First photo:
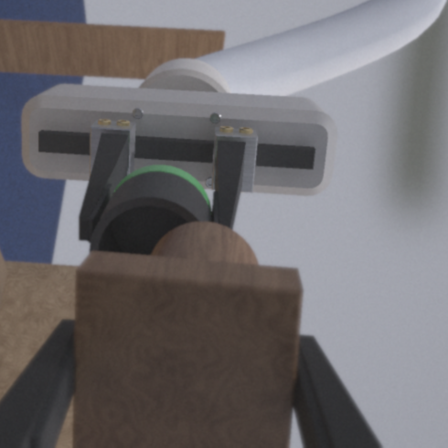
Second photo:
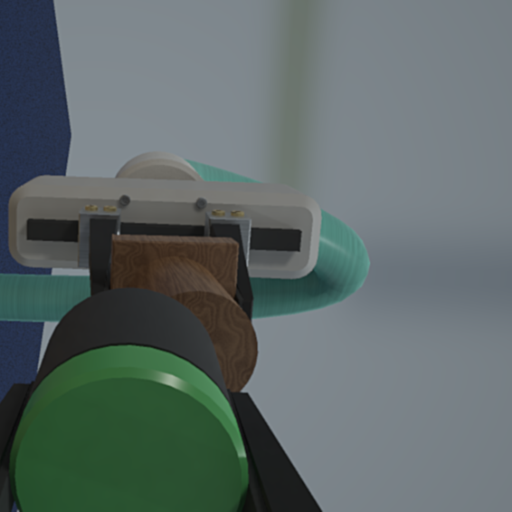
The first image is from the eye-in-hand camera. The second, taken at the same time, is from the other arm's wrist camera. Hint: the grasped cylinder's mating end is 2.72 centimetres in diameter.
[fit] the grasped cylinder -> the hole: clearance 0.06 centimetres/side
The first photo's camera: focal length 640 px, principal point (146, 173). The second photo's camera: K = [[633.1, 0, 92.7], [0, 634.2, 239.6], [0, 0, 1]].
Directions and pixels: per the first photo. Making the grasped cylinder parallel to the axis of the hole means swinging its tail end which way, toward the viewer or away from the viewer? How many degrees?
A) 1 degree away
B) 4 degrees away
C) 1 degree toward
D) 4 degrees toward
B
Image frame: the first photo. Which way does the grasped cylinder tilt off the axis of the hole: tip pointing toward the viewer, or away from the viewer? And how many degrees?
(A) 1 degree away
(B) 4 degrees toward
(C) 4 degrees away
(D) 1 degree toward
C
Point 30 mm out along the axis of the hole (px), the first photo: (137, 306)
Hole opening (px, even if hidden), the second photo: (129, 370)
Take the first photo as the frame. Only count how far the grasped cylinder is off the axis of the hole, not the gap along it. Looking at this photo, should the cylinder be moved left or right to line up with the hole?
It should be moved left.
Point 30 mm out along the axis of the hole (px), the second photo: (131, 316)
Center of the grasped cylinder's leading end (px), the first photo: (203, 276)
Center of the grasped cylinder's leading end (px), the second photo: (195, 351)
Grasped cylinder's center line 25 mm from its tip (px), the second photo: (180, 319)
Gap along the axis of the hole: 0.0171 m
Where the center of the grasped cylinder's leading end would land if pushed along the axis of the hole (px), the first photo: (204, 249)
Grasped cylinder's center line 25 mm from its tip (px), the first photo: (195, 316)
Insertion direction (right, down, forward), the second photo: [-0.07, 0.23, -0.97]
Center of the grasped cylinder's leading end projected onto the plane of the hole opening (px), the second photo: (204, 387)
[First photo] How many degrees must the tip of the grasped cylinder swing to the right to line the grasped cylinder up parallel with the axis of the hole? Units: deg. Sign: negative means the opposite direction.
-4
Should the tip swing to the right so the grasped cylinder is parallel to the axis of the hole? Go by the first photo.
No
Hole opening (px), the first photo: (150, 256)
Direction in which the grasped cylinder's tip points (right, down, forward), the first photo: [0.15, -0.17, 0.97]
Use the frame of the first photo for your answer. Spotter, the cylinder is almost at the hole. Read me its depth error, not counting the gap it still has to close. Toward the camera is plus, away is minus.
+4.0 mm
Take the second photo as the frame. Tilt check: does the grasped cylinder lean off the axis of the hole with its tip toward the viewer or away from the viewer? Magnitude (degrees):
Toward, 4 degrees
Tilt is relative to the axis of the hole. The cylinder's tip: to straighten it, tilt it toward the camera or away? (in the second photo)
Away, by 4°.
